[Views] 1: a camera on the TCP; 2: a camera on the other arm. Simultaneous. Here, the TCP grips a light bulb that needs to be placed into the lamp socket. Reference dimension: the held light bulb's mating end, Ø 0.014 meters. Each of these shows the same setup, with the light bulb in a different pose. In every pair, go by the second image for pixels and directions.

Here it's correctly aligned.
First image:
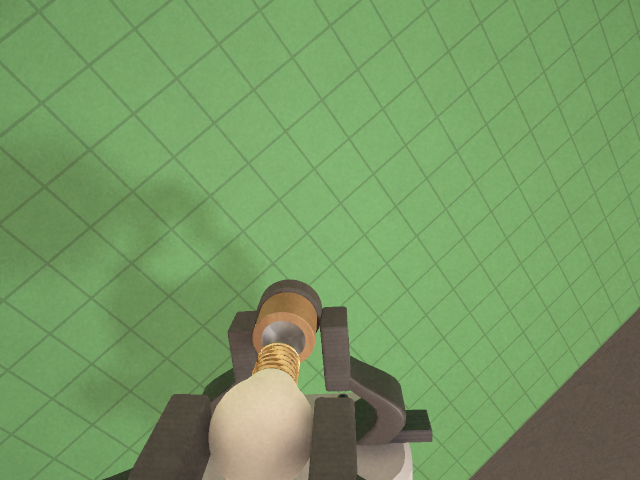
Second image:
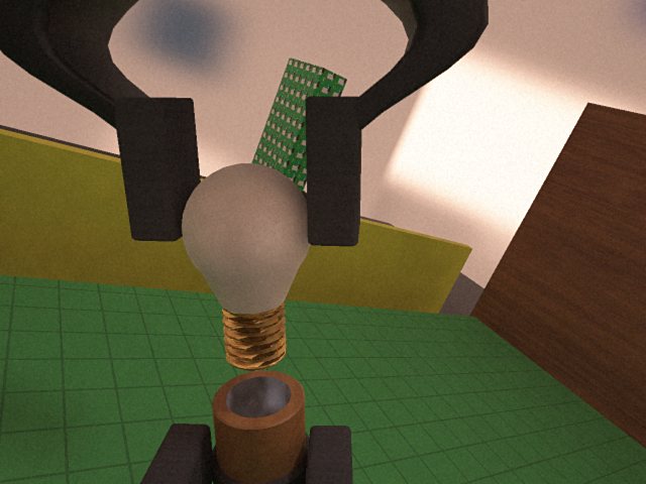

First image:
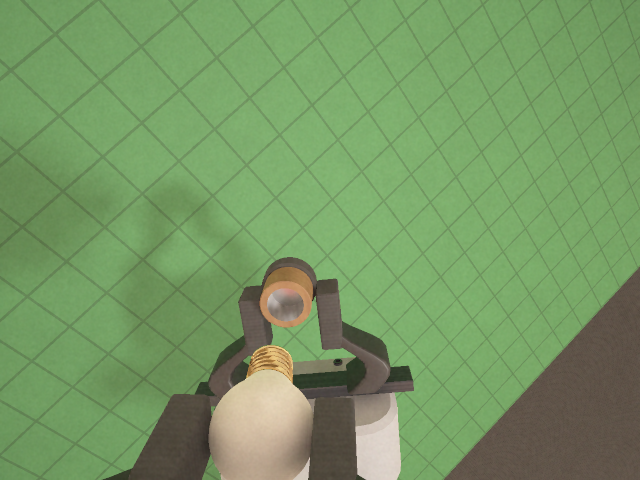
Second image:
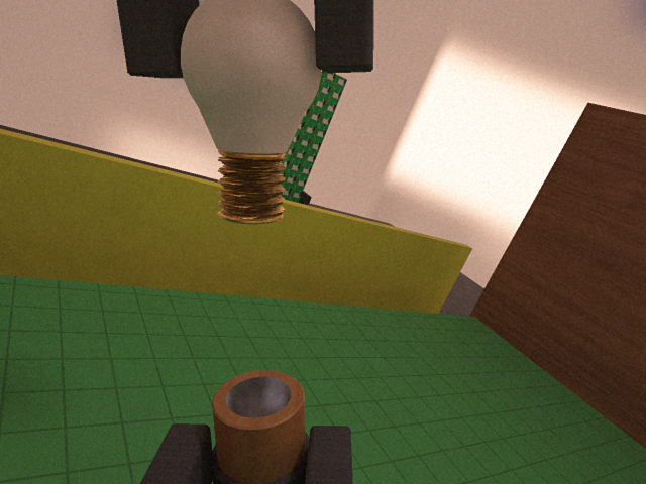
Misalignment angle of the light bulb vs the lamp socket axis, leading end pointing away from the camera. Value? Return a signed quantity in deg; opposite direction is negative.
0
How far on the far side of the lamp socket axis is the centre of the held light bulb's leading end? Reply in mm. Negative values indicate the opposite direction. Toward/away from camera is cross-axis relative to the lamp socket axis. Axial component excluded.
2
